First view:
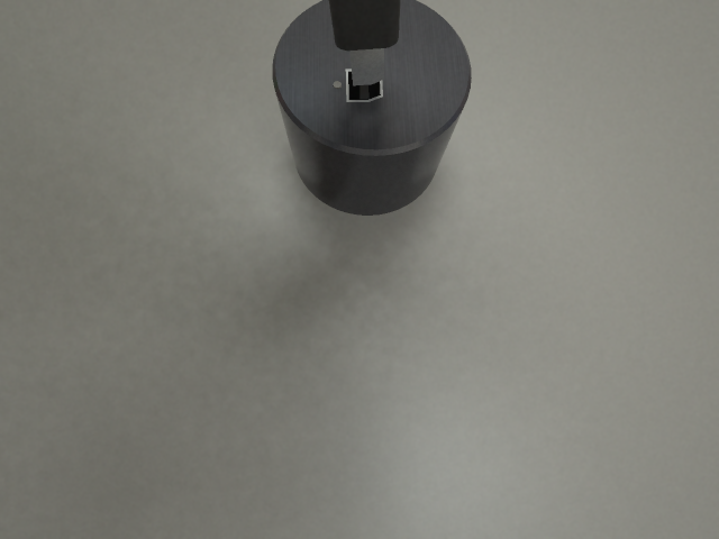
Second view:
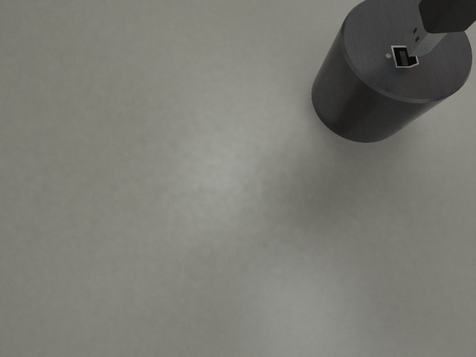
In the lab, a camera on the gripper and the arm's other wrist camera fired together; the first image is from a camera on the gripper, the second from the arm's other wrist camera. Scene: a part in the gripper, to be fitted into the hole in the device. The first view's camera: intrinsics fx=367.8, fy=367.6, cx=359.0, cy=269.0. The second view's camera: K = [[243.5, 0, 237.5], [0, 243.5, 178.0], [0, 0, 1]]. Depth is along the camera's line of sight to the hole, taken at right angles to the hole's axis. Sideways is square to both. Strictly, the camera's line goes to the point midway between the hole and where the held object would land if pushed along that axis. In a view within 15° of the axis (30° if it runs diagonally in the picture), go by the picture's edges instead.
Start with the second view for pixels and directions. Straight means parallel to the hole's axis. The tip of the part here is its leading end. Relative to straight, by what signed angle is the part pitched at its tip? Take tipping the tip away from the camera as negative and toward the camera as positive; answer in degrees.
-3.5°
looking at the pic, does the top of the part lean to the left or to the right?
left
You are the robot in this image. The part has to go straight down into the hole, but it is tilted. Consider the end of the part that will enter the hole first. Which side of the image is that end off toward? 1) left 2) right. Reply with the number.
2
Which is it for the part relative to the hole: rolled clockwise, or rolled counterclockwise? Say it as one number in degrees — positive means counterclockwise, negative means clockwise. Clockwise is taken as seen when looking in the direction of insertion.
0.1
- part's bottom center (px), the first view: [368, 71]
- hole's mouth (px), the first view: [364, 85]
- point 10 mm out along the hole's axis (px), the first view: [365, 52]
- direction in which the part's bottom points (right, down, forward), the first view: [0.06, 0.25, 0.97]
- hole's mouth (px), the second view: [405, 56]
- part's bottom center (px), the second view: [416, 47]
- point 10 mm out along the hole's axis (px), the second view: [425, 34]
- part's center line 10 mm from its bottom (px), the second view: [436, 22]
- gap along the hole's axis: 4.7 mm
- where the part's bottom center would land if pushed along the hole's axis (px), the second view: [407, 57]
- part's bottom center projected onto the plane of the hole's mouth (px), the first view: [367, 86]
